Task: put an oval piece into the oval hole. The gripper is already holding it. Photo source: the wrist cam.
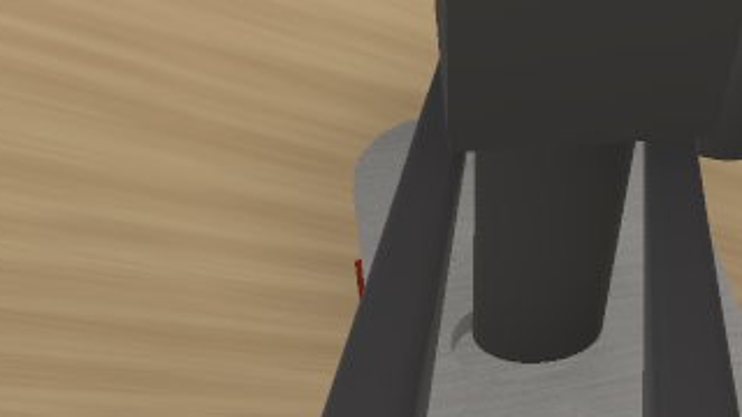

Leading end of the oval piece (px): (538, 327)
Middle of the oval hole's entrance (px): (524, 334)
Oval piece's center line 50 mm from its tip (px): (554, 156)
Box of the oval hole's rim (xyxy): [450, 292, 595, 380]
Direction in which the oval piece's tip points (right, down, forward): [-0.09, 0.71, 0.70]
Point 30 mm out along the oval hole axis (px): (533, 247)
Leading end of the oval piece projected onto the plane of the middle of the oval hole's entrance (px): (537, 334)
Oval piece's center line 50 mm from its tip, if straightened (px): (557, 165)
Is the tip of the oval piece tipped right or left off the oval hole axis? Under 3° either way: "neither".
neither
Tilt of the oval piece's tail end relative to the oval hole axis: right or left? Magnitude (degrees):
Left, 0.7°
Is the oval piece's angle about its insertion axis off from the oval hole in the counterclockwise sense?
No.
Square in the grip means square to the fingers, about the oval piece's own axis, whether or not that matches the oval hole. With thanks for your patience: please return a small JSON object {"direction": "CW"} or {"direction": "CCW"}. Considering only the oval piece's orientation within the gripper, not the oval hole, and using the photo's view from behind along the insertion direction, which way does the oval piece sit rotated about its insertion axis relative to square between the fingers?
{"direction": "CCW"}
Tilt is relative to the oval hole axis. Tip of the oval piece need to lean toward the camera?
No
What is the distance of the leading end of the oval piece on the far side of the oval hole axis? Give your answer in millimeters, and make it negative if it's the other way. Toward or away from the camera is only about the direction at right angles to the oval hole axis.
+0.4
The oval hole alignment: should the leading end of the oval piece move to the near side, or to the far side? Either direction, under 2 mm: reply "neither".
neither
